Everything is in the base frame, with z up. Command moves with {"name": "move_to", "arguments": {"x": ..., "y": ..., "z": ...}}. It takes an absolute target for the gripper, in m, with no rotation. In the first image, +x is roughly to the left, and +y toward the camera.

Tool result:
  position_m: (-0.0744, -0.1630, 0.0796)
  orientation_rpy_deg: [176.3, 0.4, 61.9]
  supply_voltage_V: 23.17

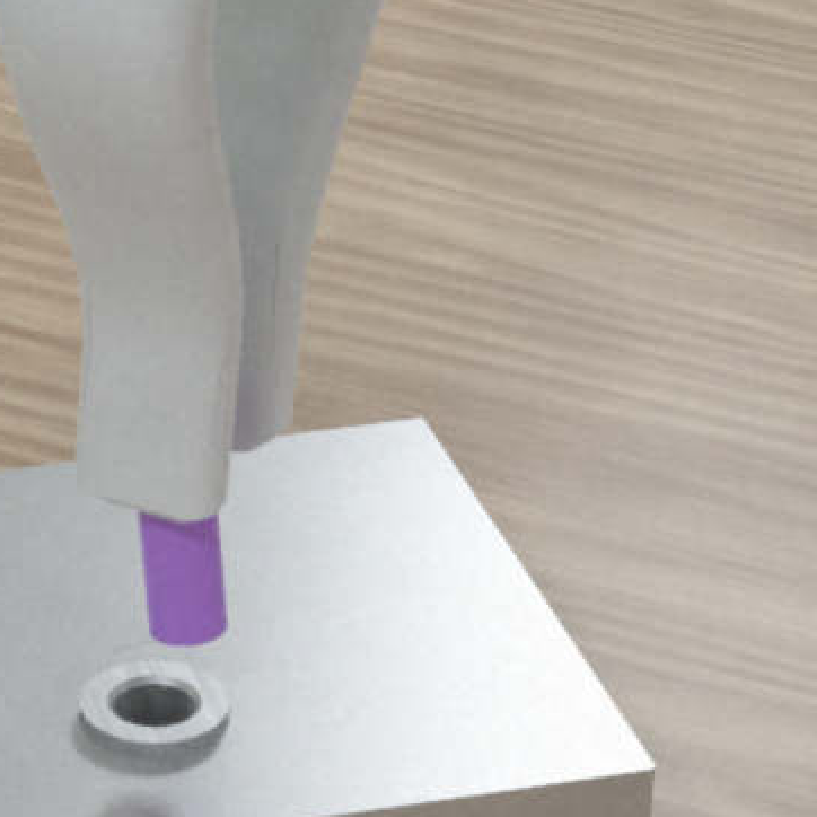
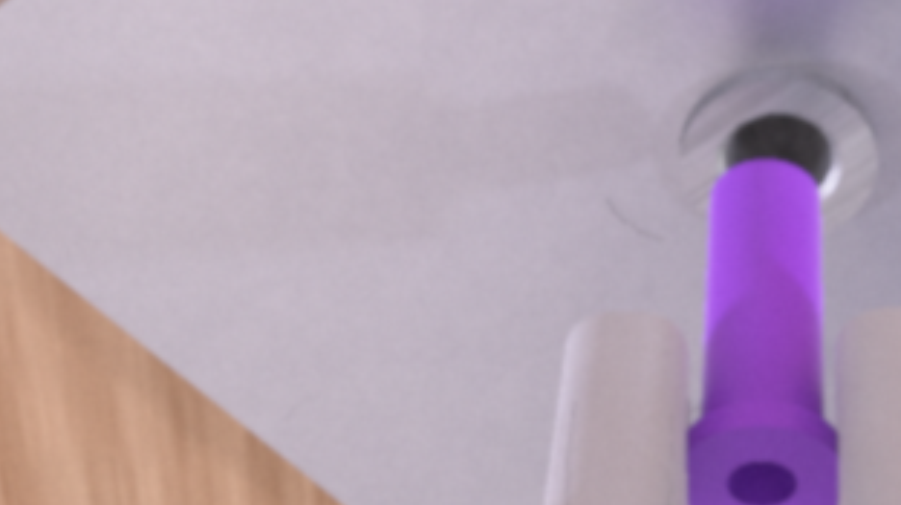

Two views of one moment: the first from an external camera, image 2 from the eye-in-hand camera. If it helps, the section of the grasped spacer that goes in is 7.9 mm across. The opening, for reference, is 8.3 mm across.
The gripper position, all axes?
(-0.0744, -0.1630, 0.0796)
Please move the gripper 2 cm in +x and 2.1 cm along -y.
{"name": "move_to", "arguments": {"x": -0.0544, "y": -0.1840, "z": 0.0796}}
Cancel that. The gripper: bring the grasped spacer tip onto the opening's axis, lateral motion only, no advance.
{"name": "move_to", "arguments": {"x": -0.0711, "y": -0.1636, "z": 0.0796}}
